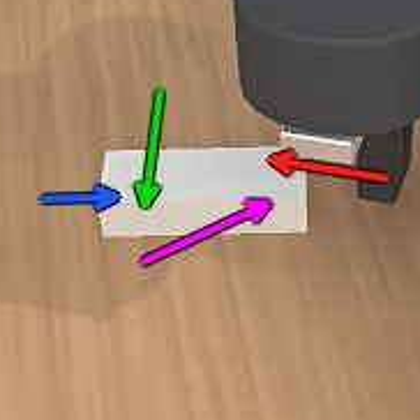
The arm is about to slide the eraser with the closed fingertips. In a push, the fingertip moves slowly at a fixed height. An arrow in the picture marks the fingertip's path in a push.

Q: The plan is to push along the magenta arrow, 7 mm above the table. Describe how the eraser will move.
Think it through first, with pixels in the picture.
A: The push goes from (143, 261) to (268, 203).
In the picture, it goes mostly right.
The center of mass is at (205, 191).
The push's line passes below the center of mass.
Pushing right, below the center of mass, turns it counterclockwise.
Answer: It slides, and turns counterclockwise by about 20° (seen from above).
